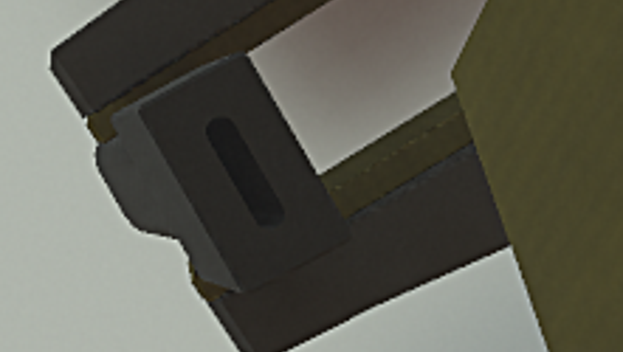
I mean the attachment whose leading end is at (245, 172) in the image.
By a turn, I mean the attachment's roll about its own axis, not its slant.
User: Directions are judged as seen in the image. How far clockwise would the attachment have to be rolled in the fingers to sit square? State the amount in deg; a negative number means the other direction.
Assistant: -4
